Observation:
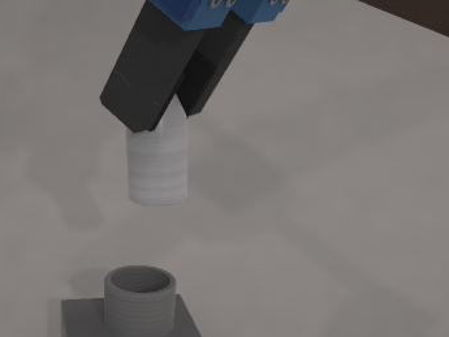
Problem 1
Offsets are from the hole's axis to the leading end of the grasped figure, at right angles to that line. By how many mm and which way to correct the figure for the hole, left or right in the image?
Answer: 4.5 mm left
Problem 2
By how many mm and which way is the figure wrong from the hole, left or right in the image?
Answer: 4.5 mm right
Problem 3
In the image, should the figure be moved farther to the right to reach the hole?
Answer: No
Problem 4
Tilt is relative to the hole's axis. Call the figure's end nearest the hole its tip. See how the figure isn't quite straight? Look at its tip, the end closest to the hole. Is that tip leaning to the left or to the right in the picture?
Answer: Right
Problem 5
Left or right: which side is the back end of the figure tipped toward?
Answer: Left
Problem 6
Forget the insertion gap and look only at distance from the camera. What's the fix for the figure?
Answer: Move it away from the camera.
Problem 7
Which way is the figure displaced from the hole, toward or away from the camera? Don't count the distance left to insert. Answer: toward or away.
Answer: toward
